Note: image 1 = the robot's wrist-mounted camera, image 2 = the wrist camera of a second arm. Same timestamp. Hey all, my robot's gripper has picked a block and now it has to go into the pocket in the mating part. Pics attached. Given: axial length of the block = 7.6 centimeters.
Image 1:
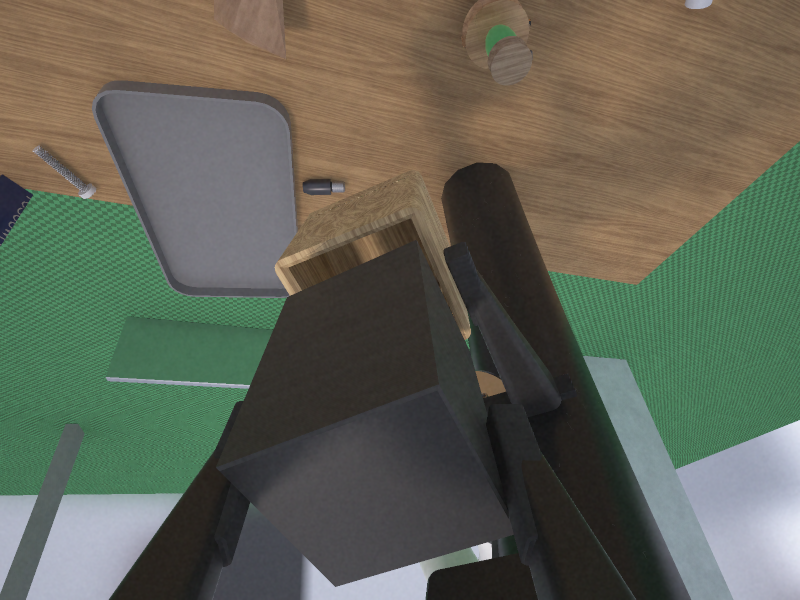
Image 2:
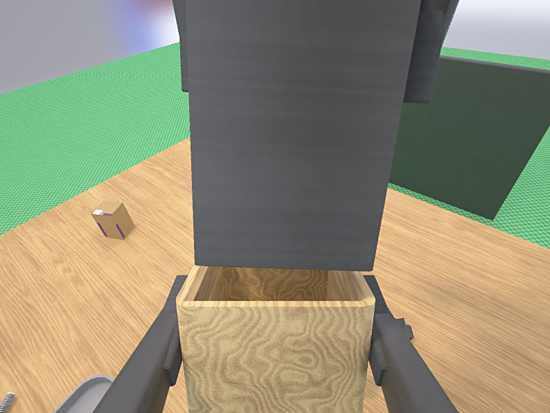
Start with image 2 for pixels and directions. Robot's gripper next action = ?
Tilt the block's rear end 3° left, pivoting on its leading end. Move the block 1.9 mm left and 3.7 mm farther from the camera. Then slide it straight in.
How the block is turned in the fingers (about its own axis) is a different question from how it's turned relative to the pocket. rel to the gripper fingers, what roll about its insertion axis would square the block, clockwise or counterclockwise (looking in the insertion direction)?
clockwise
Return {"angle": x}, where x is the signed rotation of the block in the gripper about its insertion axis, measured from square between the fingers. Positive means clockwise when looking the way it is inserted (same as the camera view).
{"angle": -27}
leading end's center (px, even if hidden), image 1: [382, 323]
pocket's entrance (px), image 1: [376, 301]
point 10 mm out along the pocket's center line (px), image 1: [373, 315]
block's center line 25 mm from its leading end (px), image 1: [381, 365]
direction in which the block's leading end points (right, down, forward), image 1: [-0.03, -0.49, 0.87]
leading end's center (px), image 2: [280, 233]
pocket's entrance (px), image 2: [275, 258]
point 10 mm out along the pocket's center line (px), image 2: [275, 234]
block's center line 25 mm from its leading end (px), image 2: [285, 166]
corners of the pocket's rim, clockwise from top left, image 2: [220, 233], [330, 233], [359, 297], [191, 297]
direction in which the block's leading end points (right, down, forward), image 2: [-0.05, 0.95, 0.32]
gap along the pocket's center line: 11.8 mm
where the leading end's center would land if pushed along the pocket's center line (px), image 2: [280, 263]
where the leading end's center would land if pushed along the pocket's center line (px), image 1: [384, 307]
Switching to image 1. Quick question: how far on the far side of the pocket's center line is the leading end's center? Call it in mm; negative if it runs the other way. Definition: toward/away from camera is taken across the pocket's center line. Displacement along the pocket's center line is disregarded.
+2.2
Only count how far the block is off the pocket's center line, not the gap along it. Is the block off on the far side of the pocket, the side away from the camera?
Yes
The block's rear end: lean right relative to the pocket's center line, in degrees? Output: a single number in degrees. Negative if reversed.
+3
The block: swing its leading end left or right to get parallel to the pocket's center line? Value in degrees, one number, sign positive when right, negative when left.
+3
